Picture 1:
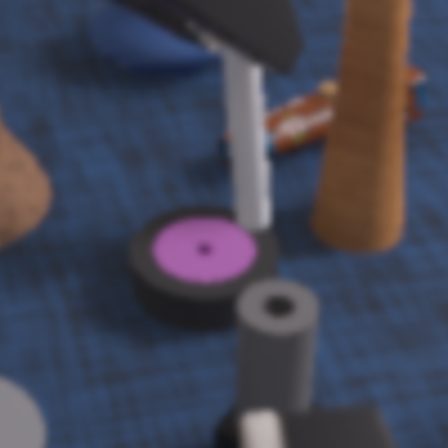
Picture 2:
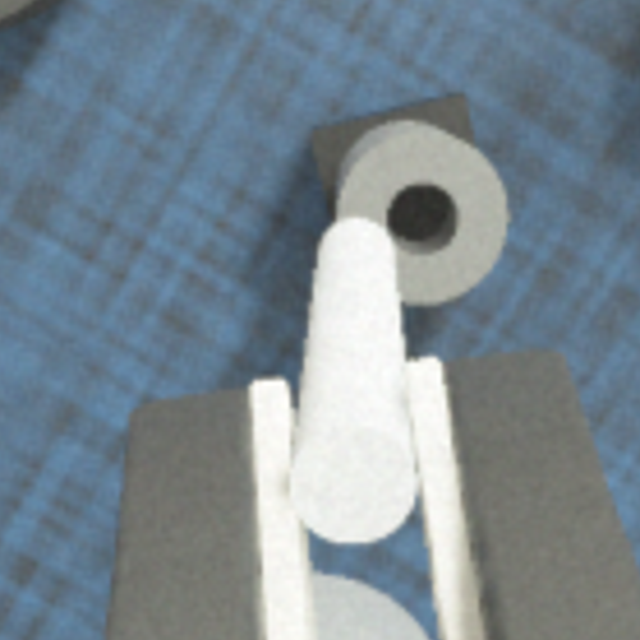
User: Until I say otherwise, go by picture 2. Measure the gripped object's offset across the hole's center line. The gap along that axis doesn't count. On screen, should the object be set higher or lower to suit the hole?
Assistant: higher
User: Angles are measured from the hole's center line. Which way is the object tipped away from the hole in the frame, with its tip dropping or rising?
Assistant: rising
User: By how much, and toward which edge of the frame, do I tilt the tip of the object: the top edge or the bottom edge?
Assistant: 6° toward the bottom edge
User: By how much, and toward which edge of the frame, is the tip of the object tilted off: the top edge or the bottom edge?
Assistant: 6° toward the top edge
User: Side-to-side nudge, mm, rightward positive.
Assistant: 6.7 mm
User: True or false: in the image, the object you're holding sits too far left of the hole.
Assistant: True
